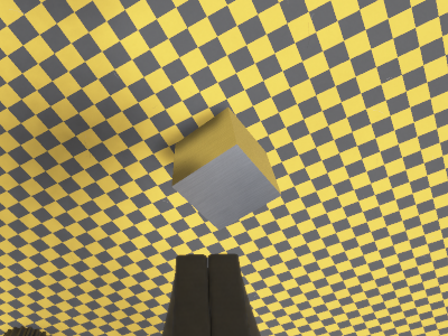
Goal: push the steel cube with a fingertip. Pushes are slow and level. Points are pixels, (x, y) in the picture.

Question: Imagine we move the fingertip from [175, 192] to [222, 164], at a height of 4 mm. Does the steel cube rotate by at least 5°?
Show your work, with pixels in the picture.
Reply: In the picture, it goes mostly right.
The center of mass is at [223, 167]. Projected to the push's height, it's at [221, 151].
The push's line passes below the center of mass.
Pushing right, below the center of mass, turns it counterclockwise.
Answer: Yes.
